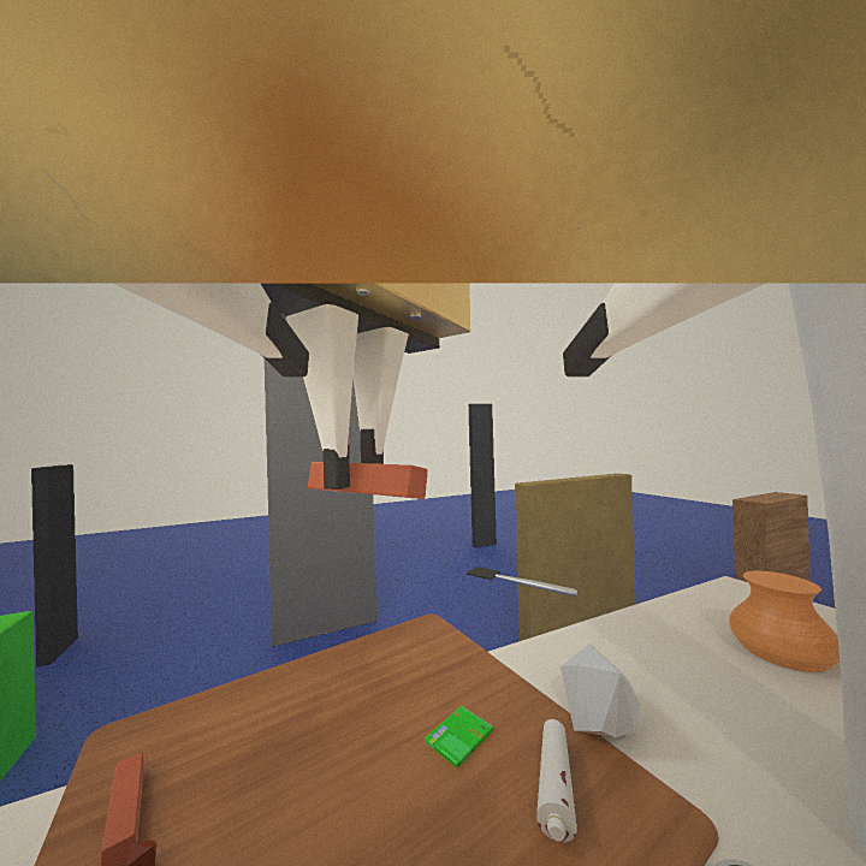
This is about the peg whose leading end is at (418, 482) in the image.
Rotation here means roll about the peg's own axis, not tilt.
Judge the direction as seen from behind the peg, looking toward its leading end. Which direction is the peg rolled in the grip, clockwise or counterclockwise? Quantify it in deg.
12.4 degrees counterclockwise

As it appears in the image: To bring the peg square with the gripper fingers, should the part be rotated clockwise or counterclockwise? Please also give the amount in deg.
12.4 degrees counterclockwise
